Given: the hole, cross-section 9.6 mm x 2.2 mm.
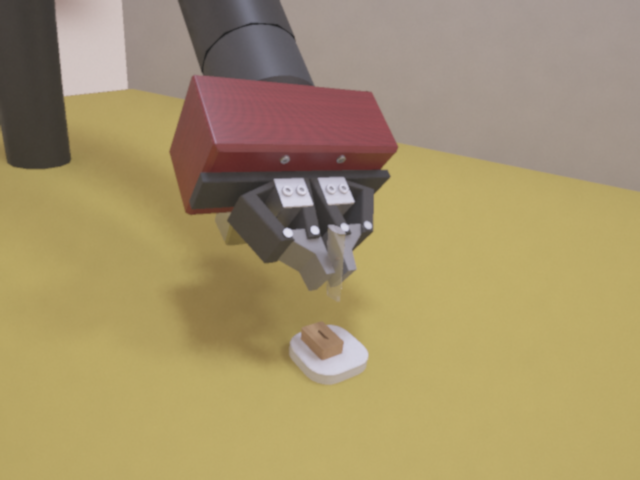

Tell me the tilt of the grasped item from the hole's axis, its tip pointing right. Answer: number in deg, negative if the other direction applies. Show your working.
Tip at (332, 298)
30 mm back along its center line: (335, 257)
If it were straight, that would be at (339, 247)
The difference has a component of 3.3 px left
At about 2.02 px/mm, that's 3.3 / 2.02 = 1.6 mm
Its top leans asin(1.6 / 30) = 3° that way, so its tip points right
Answer: 3
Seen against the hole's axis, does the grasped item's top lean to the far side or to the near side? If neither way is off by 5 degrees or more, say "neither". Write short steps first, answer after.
If it were straight, the grasped item would be seen about 58° from end-on
It's seen about 42° from end-on
Its top leans 58 - 42 = 16° to the near side, so its tip points to the far side
Answer: Near side
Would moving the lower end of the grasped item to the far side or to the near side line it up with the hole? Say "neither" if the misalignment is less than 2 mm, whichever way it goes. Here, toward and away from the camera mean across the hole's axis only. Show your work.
Tip at (332, 298), hole at (322, 334)
Gap along the axis ≈ 26.9 mm
Pushed straight in, it lands at (327, 339)
Its miss has a component of 3.7 px to the near side
Scale that way ≈ 1.09 px/mm
Offset = 3.7 / 1.09 = 3.4 mm
Answer: Far side
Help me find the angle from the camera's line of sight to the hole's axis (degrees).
54 degrees
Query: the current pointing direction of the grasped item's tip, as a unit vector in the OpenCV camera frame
[-0.02, 0.75, 0.66]
